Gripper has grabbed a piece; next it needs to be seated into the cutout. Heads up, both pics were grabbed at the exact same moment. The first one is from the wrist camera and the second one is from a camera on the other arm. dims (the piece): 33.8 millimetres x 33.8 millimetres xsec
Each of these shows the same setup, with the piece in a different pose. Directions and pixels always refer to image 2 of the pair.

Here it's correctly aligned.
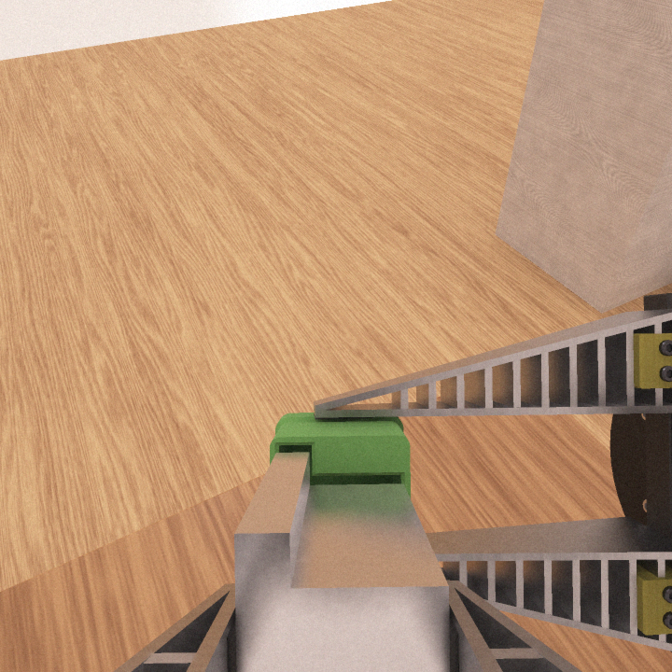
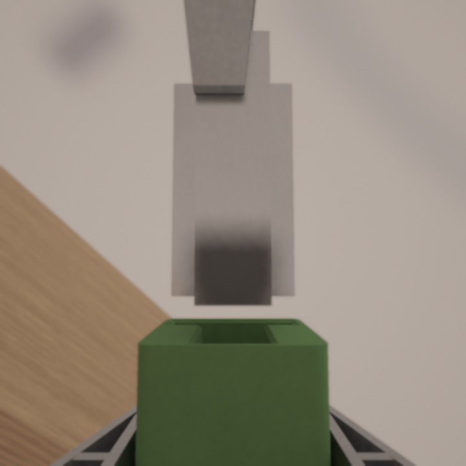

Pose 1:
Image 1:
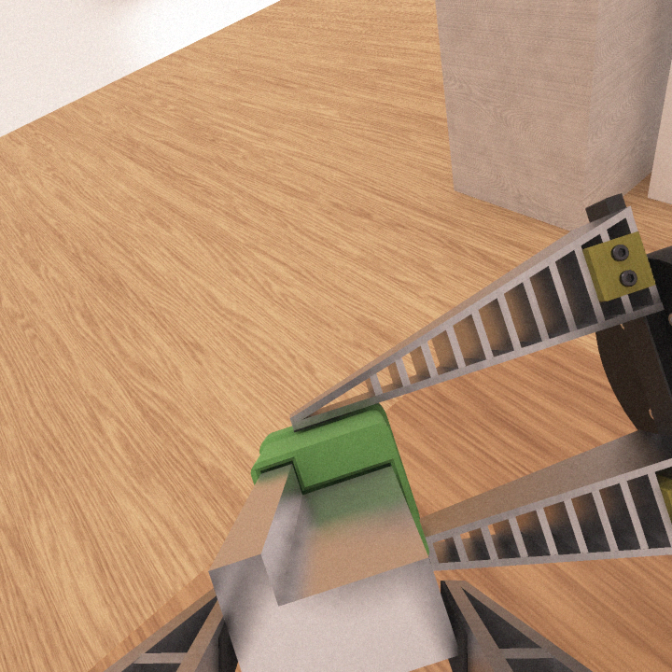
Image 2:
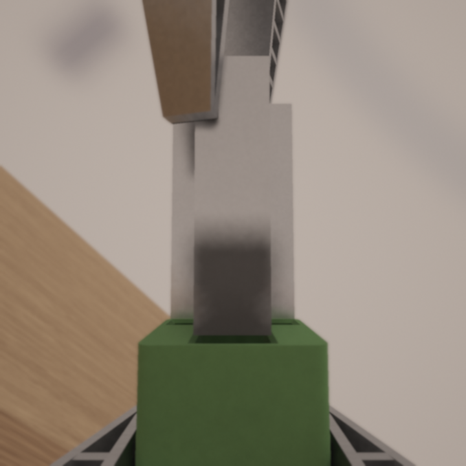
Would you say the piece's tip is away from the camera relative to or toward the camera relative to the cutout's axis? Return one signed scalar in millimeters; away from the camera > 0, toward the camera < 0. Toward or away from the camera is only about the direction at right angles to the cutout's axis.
-0.2
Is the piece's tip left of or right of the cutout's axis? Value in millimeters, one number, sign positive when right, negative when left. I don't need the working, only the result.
-0.1
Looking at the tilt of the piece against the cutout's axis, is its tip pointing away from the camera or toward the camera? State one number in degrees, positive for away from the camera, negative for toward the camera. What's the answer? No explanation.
0
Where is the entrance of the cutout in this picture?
(233, 329)
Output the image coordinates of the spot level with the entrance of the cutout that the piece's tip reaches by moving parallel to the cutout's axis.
(232, 329)
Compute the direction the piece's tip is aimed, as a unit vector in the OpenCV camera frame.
[0.00, 1.00, -0.08]

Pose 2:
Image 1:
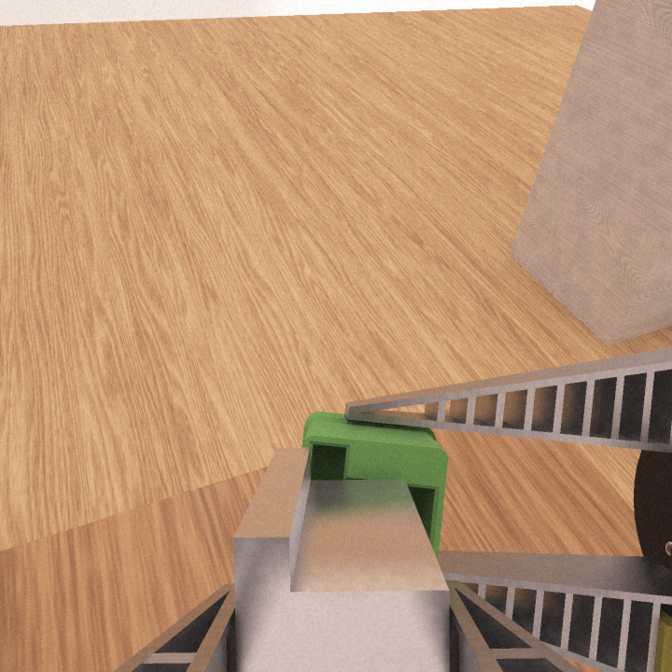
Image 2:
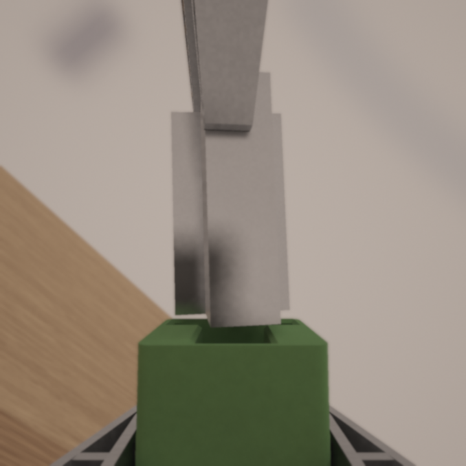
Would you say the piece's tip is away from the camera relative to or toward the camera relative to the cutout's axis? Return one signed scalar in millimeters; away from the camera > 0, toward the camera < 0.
7.6
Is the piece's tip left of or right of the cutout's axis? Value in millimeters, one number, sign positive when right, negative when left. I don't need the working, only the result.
1.0
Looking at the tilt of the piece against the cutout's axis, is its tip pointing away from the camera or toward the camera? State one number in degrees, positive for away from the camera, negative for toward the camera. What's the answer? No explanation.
0
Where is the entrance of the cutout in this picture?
(233, 329)
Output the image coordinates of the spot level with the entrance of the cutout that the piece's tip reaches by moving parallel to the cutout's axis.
(236, 324)
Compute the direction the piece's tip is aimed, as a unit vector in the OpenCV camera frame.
[0.03, 1.00, -0.08]

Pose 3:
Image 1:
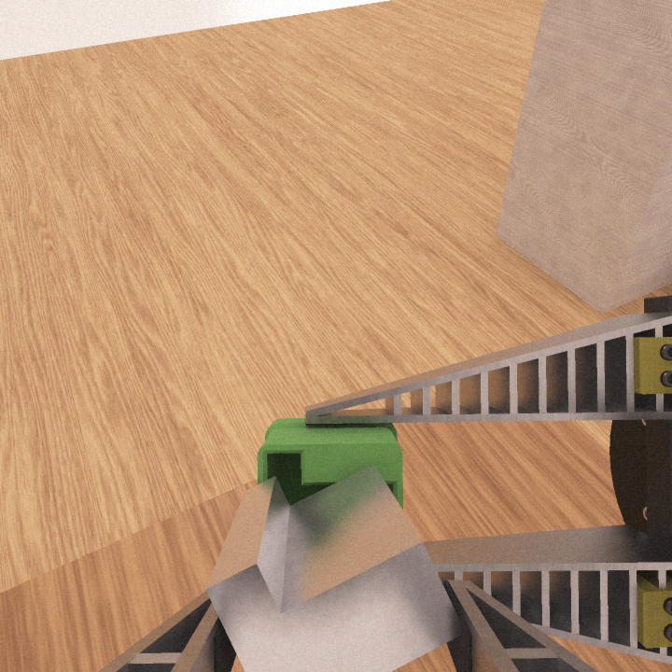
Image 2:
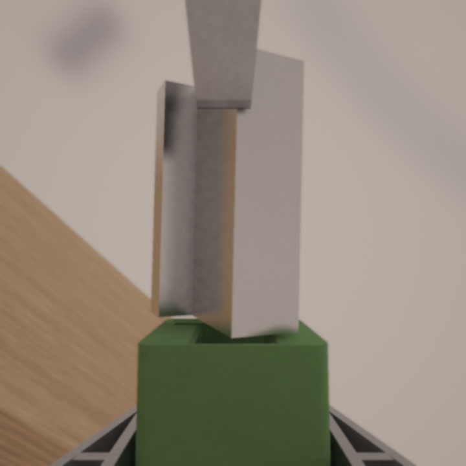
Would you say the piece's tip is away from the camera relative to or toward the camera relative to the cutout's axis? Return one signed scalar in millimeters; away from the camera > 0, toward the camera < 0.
0.0
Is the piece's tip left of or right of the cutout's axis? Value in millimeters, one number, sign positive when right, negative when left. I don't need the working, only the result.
0.0
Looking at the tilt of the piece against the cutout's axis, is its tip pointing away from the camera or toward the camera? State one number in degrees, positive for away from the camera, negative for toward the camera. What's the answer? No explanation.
4
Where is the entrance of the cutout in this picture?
(233, 329)
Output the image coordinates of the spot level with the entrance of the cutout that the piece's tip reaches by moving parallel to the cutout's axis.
(232, 329)
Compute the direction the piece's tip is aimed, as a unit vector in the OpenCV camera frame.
[-0.02, 1.00, -0.02]

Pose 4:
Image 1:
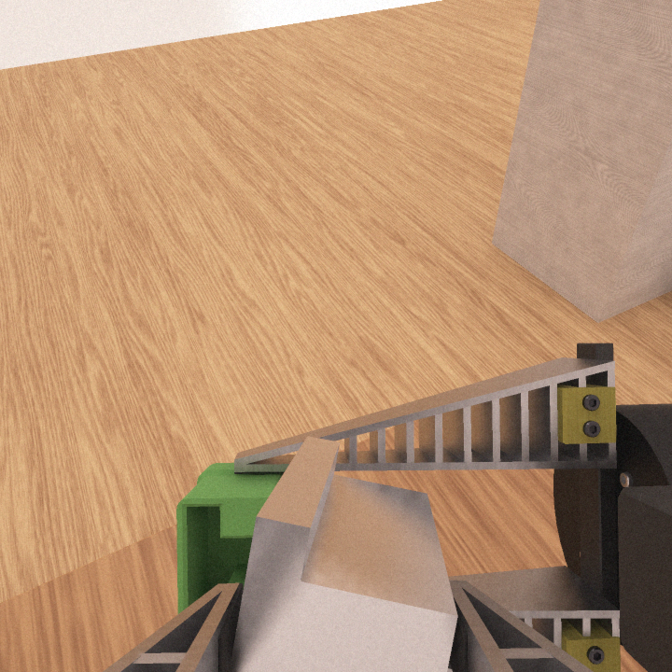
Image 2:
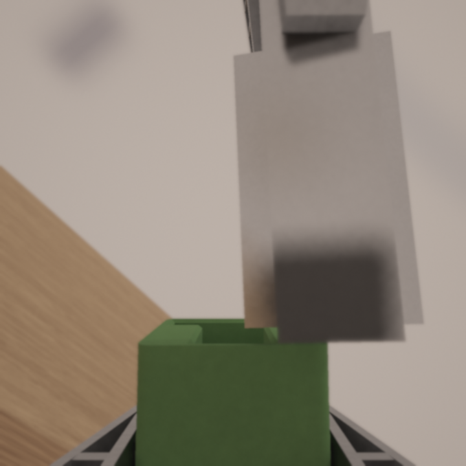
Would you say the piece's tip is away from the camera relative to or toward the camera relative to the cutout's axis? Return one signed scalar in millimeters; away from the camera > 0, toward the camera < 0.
-28.3
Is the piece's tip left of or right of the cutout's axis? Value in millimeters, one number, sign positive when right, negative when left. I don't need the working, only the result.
20.4
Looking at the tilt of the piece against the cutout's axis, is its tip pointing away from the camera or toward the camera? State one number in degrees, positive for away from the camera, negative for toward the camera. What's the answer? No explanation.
-4
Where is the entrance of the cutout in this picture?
(233, 329)
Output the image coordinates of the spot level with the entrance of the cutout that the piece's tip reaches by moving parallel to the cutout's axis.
(333, 357)
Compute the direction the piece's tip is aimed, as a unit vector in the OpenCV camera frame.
[0.04, 0.99, -0.16]

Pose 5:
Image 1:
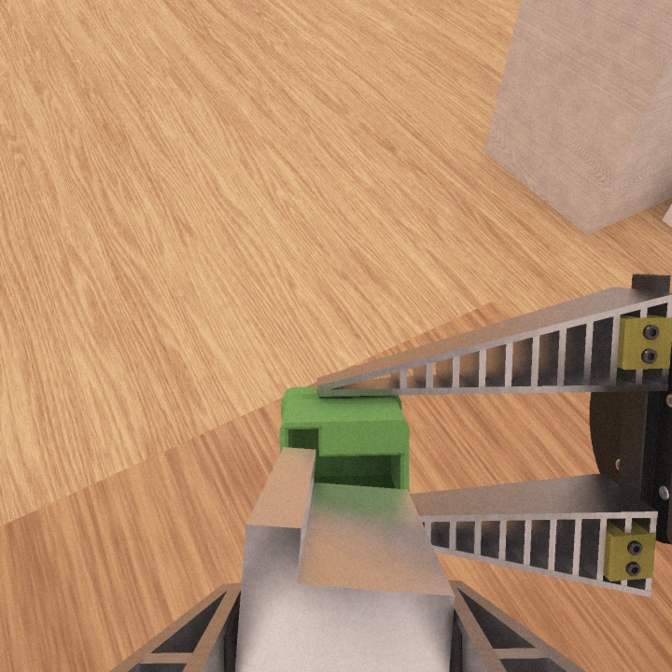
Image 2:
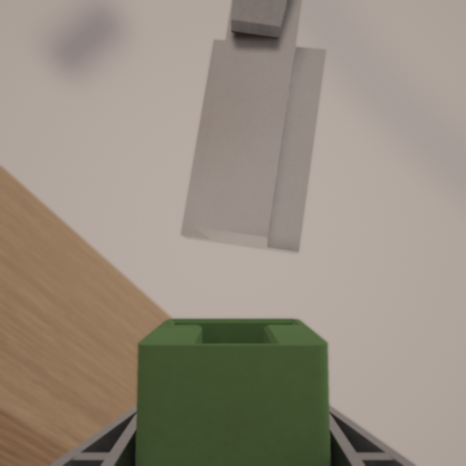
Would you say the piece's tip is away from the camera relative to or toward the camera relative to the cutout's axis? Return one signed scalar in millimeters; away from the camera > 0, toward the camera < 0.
1.9
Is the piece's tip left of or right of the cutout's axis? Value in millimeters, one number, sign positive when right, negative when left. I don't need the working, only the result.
0.9
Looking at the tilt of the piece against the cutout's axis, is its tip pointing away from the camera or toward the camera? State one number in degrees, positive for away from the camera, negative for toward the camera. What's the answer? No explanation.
-2
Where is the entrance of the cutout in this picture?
(233, 329)
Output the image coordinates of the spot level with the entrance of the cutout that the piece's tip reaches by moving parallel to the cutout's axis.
(236, 327)
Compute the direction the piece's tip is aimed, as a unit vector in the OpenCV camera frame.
[-0.15, 0.98, -0.11]
